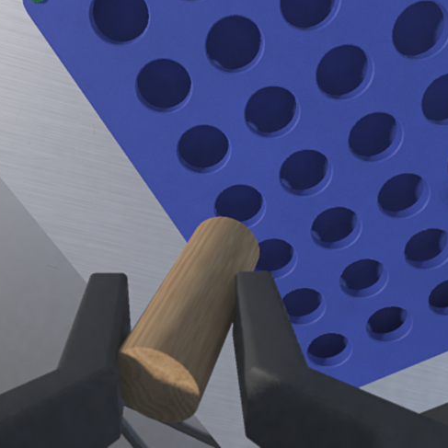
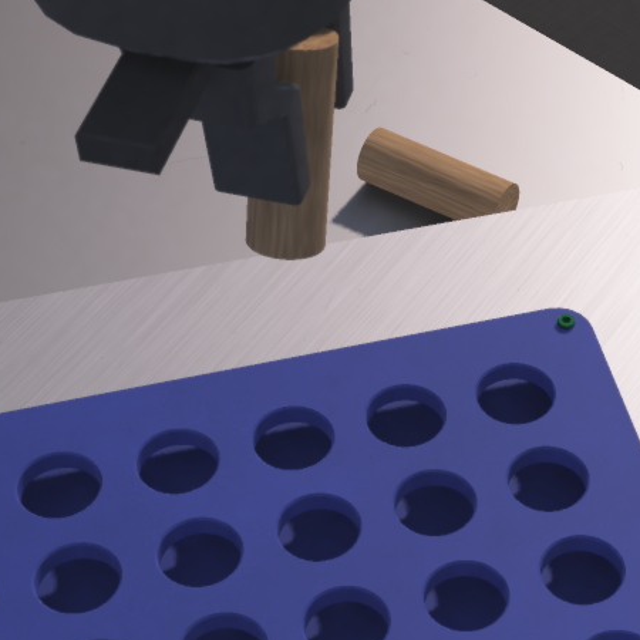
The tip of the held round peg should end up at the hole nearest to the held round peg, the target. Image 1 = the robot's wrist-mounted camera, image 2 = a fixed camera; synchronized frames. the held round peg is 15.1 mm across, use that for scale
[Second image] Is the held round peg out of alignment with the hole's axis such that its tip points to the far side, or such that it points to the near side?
near side

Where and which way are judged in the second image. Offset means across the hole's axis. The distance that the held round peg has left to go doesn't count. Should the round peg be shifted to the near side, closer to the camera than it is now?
No

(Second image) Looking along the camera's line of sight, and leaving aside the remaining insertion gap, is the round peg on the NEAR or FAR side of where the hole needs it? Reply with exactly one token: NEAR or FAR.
NEAR

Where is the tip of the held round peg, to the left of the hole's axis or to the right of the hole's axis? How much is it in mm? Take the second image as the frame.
right, 1.9 mm

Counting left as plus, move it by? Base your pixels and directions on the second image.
1.9 mm
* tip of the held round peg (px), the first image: (225, 246)
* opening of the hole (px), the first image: (203, 150)
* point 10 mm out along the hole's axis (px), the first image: (205, 162)
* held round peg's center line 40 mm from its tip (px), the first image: (157, 378)
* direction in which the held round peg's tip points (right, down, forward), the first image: [0.34, -0.41, 0.85]
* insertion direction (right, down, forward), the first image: [0.00, -0.42, 0.91]
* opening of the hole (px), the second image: (292, 437)
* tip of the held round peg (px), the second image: (285, 242)
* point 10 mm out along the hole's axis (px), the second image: (290, 407)
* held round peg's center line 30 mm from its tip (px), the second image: (293, 94)
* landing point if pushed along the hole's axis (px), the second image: (302, 447)
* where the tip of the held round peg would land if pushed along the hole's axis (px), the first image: (210, 142)
